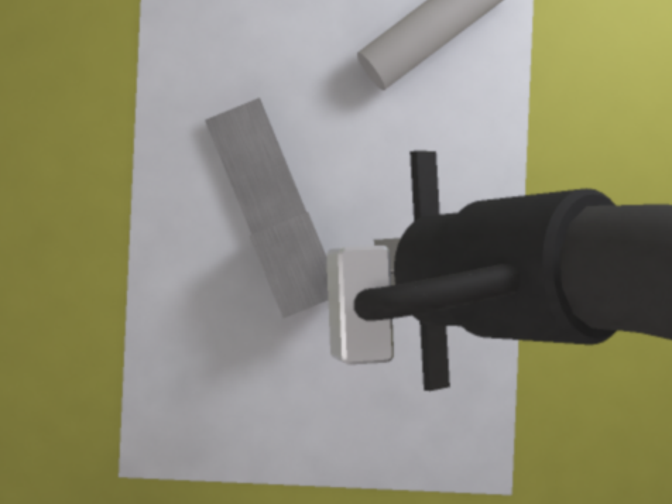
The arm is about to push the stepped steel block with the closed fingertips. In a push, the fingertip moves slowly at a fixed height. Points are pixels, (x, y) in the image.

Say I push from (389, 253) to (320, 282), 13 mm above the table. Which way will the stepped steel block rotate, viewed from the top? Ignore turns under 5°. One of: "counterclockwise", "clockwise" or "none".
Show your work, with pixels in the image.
In the image, it goes mostly left.
The center of mass is at (286, 241).
The push's line passes below the center of mass.
Pushing left, below the center of mass, turns it clockwise.
Answer: clockwise
